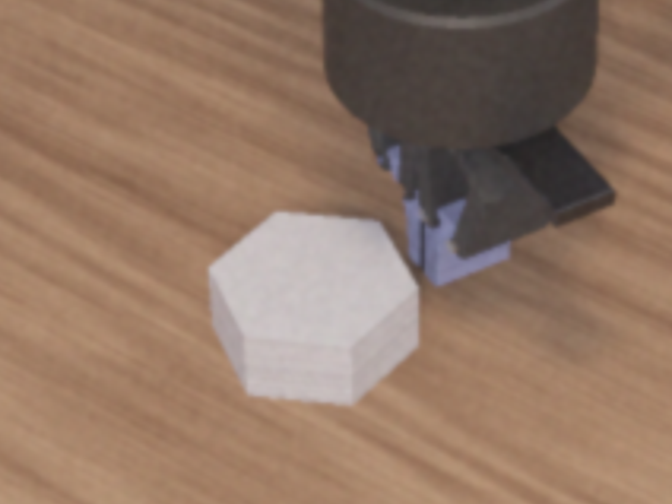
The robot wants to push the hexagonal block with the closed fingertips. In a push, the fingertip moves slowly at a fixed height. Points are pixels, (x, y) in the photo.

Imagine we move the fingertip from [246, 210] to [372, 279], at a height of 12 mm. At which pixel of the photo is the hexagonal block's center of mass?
[313, 307]

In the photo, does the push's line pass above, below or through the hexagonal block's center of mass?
Above it

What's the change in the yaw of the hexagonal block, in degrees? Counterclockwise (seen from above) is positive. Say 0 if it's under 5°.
-46
